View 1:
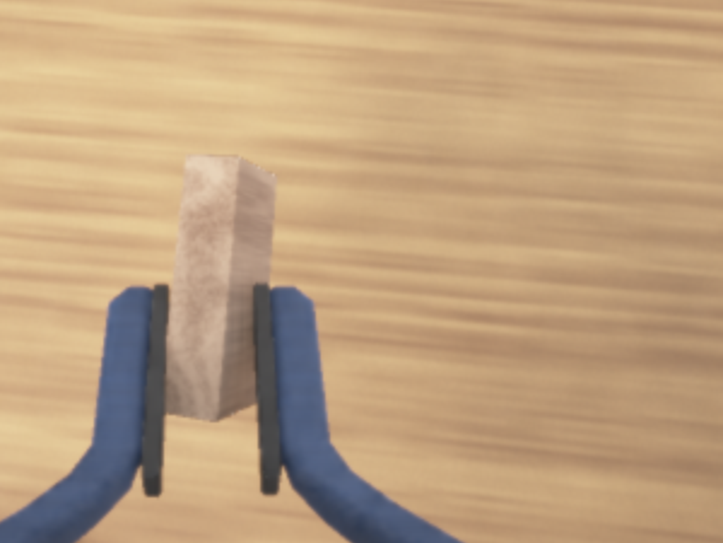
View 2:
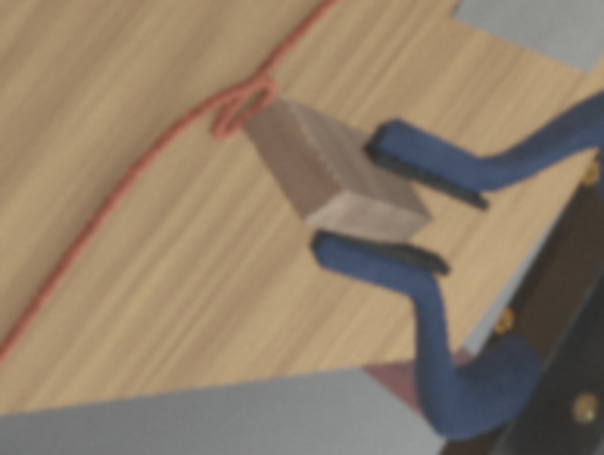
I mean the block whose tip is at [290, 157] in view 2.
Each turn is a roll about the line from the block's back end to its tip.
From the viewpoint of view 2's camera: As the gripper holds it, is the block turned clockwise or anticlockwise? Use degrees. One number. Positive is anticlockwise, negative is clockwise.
-21
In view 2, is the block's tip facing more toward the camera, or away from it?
toward
